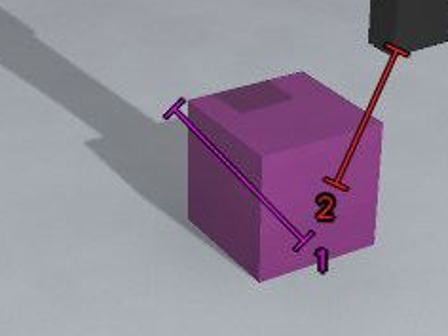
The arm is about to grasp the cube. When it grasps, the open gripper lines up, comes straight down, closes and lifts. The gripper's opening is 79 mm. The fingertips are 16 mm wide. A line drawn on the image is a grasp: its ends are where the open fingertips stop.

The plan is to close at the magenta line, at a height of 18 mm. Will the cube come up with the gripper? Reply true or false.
true
